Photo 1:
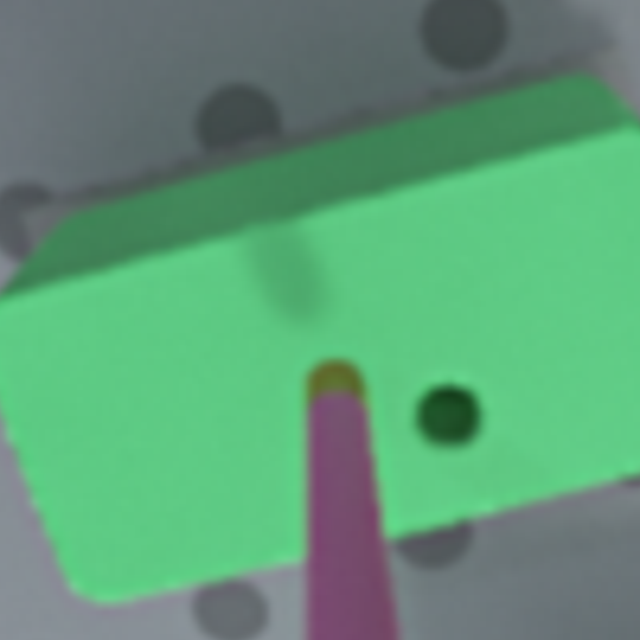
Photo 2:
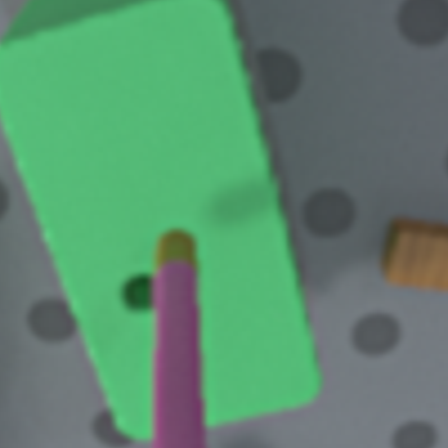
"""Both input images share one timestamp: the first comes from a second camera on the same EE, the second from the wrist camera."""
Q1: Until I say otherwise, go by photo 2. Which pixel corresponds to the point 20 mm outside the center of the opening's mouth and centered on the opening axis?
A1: [140, 348]
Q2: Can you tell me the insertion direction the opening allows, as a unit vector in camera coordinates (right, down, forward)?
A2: [0.00, -0.58, 0.82]
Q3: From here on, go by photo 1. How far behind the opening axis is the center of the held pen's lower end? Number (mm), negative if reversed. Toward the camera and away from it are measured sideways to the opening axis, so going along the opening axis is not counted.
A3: -6.6
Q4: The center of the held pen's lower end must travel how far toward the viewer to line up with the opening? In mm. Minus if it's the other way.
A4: -6.6
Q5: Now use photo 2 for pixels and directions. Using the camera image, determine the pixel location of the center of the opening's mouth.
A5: [144, 294]
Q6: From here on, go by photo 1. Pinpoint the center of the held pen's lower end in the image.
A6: [334, 385]
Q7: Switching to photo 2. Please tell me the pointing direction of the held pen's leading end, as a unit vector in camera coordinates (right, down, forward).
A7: [-0.01, -0.62, 0.78]
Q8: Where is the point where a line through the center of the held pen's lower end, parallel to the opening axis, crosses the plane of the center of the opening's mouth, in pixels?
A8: [176, 230]
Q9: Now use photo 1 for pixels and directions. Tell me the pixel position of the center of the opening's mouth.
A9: [448, 416]
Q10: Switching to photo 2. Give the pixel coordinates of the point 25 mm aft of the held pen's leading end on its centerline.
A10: [177, 319]
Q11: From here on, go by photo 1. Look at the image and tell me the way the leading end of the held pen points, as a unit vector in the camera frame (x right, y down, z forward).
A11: [-0.06, -0.25, 0.97]
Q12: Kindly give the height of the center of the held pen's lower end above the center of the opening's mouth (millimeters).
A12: 6.1
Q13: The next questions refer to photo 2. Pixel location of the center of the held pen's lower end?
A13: [176, 244]
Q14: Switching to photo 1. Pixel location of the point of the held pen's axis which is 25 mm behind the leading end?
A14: [340, 467]
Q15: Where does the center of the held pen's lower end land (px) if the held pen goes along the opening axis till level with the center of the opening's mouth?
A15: [336, 367]
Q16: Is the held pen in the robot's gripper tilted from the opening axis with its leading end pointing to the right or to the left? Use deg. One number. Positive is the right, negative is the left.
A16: -3
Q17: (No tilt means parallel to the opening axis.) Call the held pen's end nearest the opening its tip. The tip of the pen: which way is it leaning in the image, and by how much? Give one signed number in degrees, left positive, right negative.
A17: 3°
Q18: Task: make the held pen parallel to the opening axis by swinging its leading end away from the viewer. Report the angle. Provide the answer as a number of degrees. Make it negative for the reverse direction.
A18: 0
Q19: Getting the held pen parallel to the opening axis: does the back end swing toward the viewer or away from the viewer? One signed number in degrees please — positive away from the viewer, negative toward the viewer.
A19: 0
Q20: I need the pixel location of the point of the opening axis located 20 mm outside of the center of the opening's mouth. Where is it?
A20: [456, 481]
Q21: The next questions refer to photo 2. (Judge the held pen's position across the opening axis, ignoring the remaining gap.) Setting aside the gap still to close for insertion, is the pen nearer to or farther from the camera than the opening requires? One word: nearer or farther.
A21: nearer
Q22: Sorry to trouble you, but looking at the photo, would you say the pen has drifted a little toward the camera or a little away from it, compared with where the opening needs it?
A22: toward
